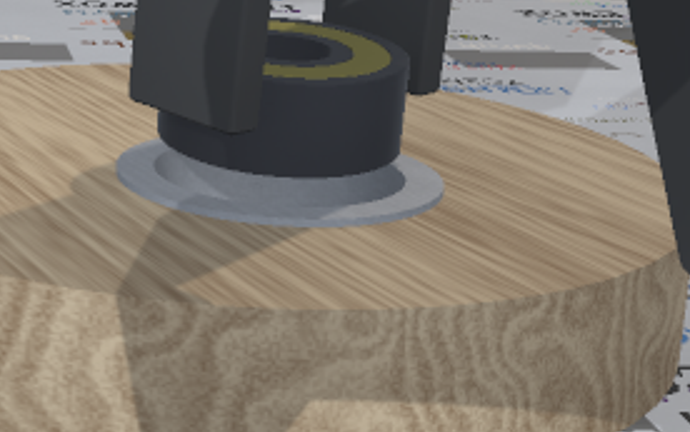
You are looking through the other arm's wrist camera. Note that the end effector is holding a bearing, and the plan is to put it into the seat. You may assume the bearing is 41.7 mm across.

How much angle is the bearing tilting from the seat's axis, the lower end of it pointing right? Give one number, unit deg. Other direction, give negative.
-1
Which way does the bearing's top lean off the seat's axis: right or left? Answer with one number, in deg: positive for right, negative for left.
1
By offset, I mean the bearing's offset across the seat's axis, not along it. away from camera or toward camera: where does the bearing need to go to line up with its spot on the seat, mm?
toward camera, 7 mm
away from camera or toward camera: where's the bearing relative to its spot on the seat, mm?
away from camera, 7 mm
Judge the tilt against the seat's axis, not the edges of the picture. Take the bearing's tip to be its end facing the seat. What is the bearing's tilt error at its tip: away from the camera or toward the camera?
The tip is off by 4° away from the camera.
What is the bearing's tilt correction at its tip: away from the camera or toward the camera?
The tip needs 4° toward the camera.
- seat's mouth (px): [278, 170]
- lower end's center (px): [278, 136]
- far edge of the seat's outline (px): [280, 140]
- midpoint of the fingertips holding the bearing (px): [289, 96]
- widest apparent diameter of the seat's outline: 252 px
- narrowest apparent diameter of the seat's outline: 66 px
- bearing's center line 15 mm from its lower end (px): [285, 52]
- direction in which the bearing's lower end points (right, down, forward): [-0.06, 0.96, 0.29]
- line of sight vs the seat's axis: 75°
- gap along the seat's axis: 4 mm
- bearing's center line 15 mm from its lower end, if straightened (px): [283, 50]
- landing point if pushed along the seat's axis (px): [276, 160]
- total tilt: 4°
